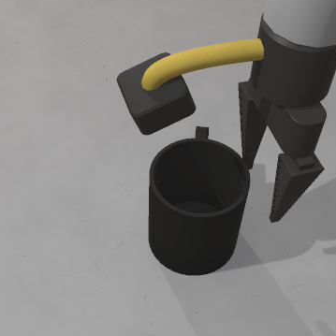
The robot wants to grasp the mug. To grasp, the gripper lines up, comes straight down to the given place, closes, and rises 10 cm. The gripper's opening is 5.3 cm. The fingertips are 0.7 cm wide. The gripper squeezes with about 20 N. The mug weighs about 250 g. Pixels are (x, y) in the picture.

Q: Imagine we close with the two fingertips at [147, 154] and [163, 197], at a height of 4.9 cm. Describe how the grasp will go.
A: It's held firmly, and lifts cleanly.
